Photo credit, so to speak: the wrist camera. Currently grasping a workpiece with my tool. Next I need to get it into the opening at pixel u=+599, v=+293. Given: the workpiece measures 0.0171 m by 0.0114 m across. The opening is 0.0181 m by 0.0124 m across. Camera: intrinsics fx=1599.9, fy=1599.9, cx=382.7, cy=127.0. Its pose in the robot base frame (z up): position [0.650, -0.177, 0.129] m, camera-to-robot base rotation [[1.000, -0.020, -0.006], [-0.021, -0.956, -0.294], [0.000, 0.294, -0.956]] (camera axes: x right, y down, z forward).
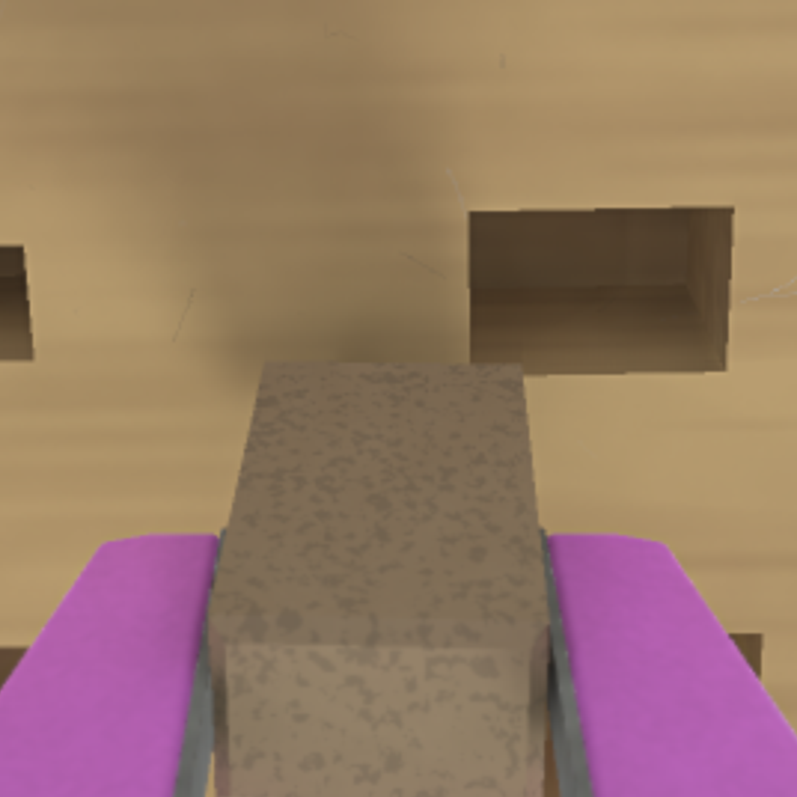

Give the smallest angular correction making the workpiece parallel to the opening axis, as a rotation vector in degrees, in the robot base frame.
[-2, 2, 0]
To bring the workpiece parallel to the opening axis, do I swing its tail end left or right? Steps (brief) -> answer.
Tip at (393, 431)
20 mm back along its center line: (383, 609)
If it were straight, that would be at (395, 601)
The difference has a component of 12.9 px left
At about 17.72 px/mm, that's 12.9 / 17.72 = 0.7 mm
Its tail end leans asin(0.7 / 20) = 2° that way, so its tip points right
=> right
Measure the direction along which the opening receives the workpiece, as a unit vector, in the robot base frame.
[0.00, 0.00, -1.00]
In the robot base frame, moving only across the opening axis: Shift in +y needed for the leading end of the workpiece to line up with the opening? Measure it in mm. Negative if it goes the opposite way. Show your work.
Move right ≈ 15.5 mm, along [0.99, 0.14, 0.00]
Move away from the camera ≈ -5.7 mm, along [0.14, -0.99, 0.00]
y: 15.5 × 0.14 + -5.7 × -0.99 = 7.8 mm
=> +7.8
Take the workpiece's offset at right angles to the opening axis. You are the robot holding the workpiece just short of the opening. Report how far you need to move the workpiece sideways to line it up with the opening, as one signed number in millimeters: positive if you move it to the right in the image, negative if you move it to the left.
+15.5 mm
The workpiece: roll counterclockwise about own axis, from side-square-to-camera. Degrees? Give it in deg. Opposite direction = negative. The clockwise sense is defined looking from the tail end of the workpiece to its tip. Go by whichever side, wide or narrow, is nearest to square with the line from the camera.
+3
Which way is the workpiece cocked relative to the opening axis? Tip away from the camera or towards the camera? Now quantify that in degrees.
1° towards
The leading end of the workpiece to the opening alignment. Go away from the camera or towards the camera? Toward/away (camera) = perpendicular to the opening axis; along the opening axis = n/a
towards
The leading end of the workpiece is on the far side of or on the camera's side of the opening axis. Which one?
far side
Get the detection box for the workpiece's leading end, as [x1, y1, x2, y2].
[280, 367, 506, 494]
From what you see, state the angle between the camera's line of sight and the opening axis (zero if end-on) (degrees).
24
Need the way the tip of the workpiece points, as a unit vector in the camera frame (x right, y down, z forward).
[0.03, -0.32, 0.95]
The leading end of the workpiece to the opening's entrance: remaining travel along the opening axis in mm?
4.8 mm
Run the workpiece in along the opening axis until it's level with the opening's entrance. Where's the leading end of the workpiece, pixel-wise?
(392, 399)
